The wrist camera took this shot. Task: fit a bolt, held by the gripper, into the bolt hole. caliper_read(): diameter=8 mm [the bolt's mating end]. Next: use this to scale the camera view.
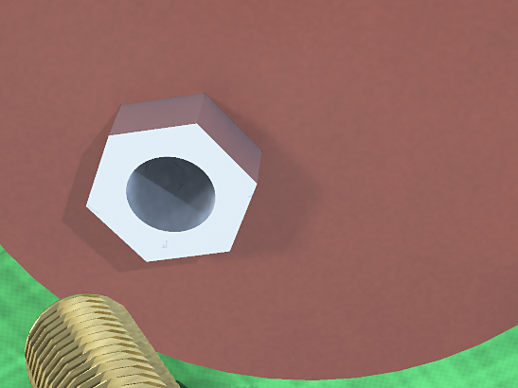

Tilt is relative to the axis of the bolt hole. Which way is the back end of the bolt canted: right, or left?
It's canted right.

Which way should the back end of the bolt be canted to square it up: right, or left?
It should be canted left.

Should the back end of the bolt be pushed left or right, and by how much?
Left, 16°

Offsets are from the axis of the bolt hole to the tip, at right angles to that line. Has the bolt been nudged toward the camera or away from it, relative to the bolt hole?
Toward it

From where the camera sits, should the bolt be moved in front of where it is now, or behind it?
behind

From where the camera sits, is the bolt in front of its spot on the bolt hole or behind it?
in front

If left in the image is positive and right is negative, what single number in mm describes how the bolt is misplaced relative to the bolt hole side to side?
+3.4 mm

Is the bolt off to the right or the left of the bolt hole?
It's off to the left.

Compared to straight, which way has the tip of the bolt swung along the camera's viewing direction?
Away from the camera
